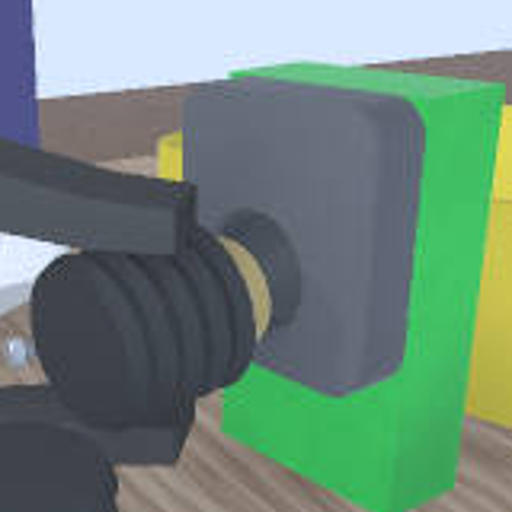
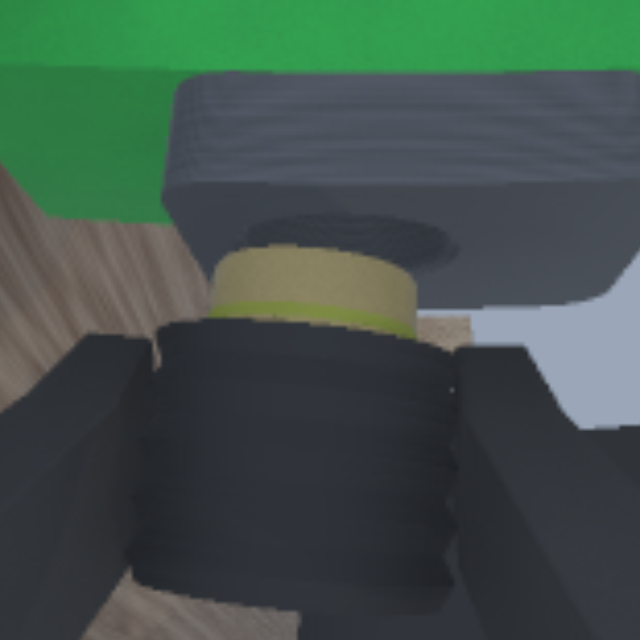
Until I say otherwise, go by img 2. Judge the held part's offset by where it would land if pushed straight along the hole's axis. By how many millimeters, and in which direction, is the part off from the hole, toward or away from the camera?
2.2 mm toward the camera

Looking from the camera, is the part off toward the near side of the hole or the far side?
Near side

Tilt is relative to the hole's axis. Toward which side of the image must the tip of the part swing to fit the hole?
Left

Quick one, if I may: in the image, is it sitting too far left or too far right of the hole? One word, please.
left

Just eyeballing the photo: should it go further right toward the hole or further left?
It should go further right.

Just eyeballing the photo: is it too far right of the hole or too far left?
It's too far left.
